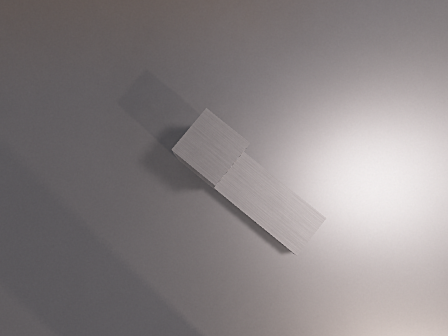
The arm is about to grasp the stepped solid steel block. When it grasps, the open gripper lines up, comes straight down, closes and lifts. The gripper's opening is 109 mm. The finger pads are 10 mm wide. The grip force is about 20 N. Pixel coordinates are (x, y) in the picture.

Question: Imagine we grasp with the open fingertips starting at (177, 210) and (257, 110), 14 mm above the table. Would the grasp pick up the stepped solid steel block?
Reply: Yes.
